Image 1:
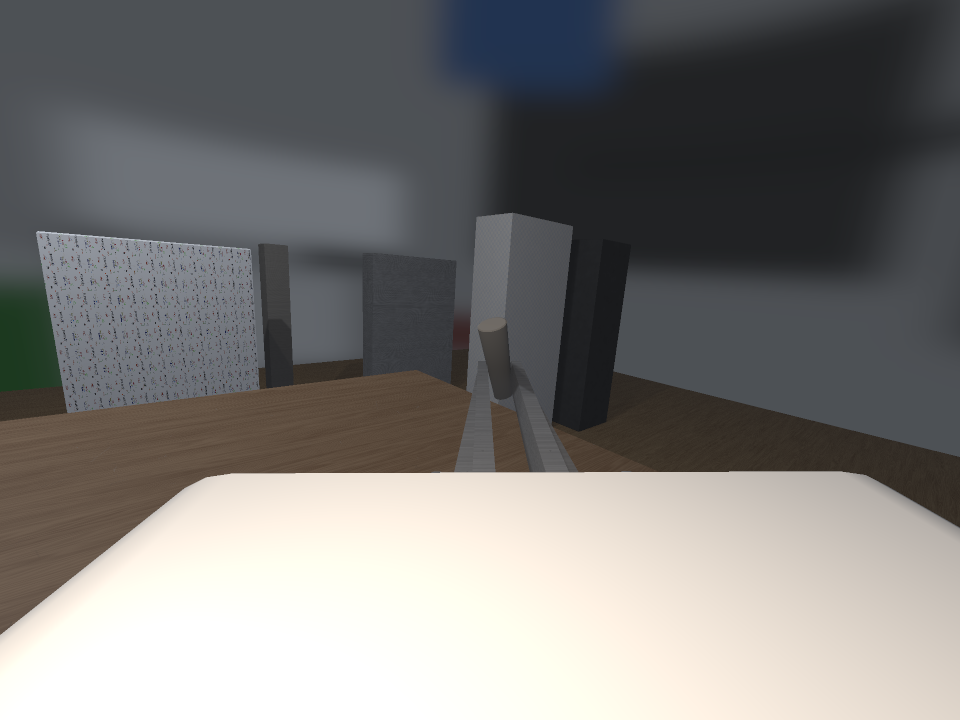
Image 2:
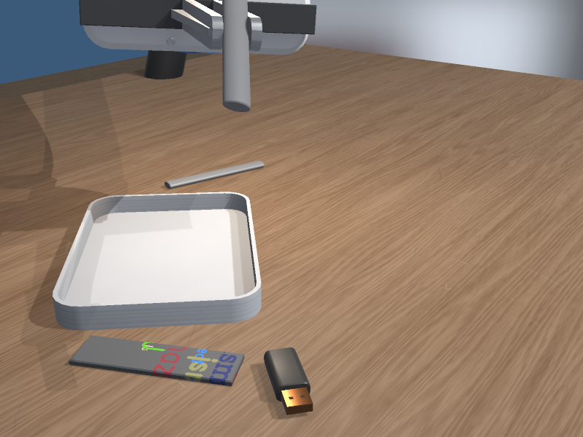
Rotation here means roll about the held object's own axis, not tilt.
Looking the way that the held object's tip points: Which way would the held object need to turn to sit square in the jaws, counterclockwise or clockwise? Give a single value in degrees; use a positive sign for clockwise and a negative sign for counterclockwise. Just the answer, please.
12

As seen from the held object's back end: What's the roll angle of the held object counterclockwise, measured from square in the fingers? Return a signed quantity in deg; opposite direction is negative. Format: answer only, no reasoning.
12

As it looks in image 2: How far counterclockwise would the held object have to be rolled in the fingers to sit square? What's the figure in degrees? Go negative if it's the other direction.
12
